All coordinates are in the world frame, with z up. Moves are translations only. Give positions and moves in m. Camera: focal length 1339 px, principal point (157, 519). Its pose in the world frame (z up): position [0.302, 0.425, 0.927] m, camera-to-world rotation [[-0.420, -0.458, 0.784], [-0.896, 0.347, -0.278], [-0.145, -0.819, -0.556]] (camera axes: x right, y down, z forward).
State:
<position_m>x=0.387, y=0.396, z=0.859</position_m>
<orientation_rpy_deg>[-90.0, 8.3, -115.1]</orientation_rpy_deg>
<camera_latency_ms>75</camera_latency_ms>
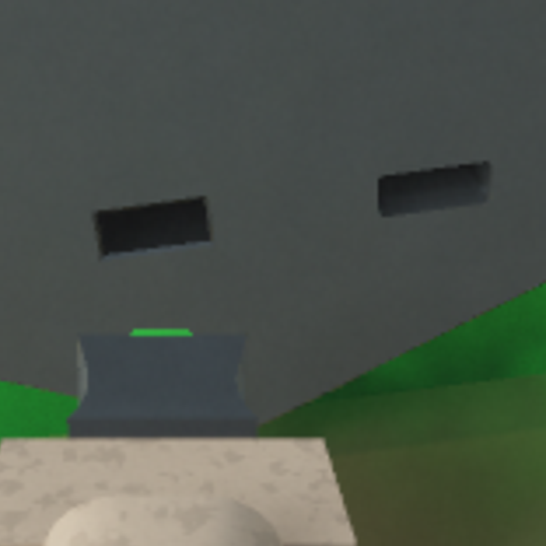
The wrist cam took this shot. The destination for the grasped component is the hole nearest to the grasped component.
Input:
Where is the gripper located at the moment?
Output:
x=0.387, y=0.396, z=0.859

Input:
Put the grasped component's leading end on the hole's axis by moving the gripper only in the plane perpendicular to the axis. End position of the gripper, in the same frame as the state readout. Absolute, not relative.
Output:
x=0.387, y=0.396, z=0.865
